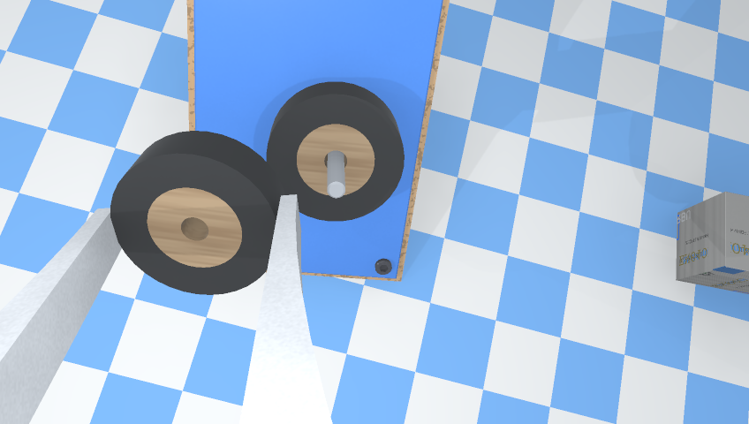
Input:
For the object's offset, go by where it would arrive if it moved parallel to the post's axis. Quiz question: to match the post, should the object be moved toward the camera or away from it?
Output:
Toward it

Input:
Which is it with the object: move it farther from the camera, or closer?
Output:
Move it closer to the camera, 9 mm.

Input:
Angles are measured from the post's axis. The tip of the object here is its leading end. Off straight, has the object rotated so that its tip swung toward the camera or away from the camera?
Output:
Toward the camera

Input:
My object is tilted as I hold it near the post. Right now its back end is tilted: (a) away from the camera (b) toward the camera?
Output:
a

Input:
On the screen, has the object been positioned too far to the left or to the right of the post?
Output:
It has been positioned too far to the left.

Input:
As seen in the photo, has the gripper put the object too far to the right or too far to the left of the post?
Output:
It has put it too far to the left.

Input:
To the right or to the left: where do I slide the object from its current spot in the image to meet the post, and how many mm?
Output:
To the right, 32 mm

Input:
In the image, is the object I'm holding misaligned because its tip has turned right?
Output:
Yes

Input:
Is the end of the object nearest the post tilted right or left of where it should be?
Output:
right
